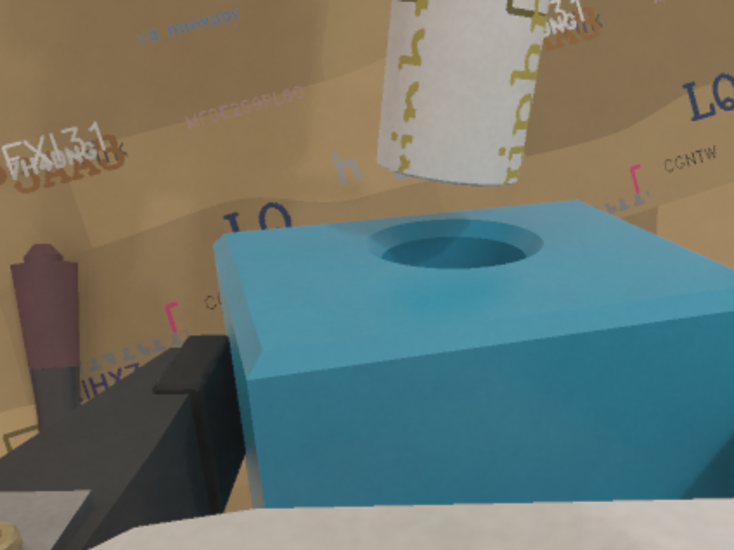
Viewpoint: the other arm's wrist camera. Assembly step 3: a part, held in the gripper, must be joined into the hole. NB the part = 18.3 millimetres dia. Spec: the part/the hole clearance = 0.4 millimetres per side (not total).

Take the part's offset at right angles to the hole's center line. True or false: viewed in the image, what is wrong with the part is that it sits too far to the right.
False

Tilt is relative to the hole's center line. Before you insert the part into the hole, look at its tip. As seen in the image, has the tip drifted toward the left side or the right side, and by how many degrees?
The left side, 8 degrees

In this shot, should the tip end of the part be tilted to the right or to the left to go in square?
It should be tilted to the right.

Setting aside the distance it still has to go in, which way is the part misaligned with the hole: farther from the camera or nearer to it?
Farther

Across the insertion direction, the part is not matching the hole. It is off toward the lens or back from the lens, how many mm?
Back from the lens, 3 mm.

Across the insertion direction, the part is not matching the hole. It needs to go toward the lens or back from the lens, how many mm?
Toward the lens, 3 mm.

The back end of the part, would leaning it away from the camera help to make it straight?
No
